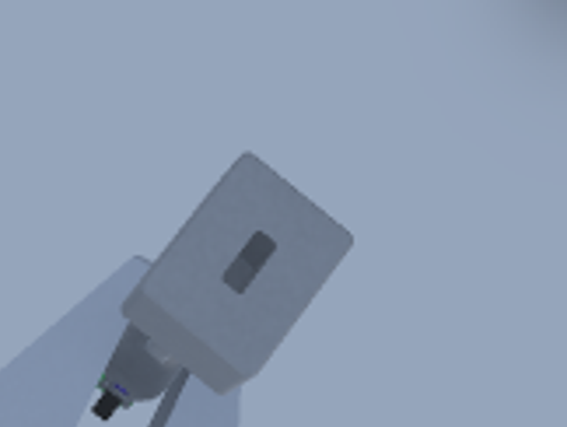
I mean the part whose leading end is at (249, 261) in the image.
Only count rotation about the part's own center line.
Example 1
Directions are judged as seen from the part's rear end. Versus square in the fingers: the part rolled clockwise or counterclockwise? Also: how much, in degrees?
Counterclockwise, 11 deg
